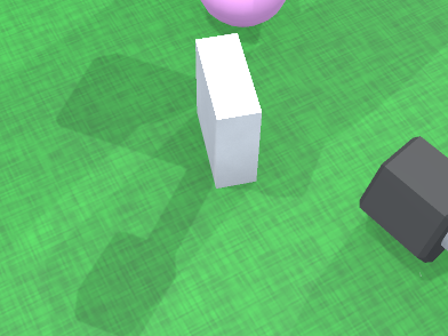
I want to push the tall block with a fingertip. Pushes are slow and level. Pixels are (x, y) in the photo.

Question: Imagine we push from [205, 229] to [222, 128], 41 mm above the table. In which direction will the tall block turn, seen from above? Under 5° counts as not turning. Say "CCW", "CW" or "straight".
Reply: straight
